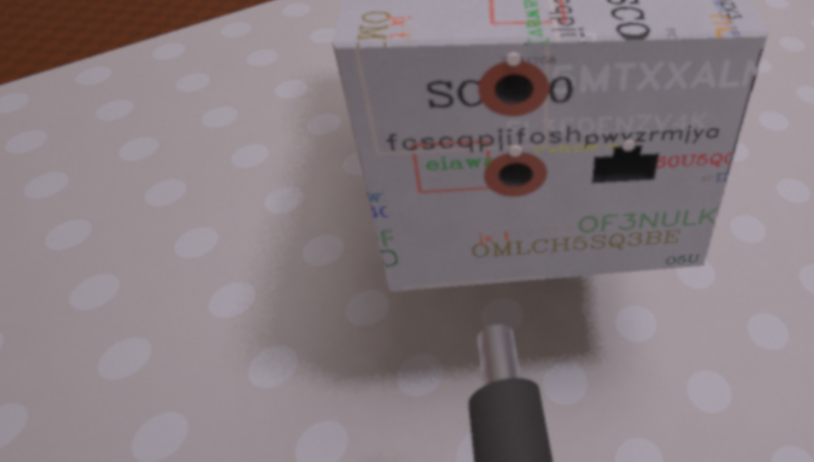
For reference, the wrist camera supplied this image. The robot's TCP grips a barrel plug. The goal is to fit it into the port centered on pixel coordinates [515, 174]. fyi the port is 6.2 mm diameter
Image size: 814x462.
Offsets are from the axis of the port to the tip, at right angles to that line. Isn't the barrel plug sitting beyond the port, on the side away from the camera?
Yes
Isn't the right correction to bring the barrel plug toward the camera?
Yes
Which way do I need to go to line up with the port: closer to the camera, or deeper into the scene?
Closer to the camera.
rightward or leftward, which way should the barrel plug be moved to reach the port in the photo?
rightward
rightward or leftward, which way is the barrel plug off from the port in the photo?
leftward
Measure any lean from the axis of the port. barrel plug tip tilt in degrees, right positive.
-5
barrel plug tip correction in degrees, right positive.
5
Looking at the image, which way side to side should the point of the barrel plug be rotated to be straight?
Right
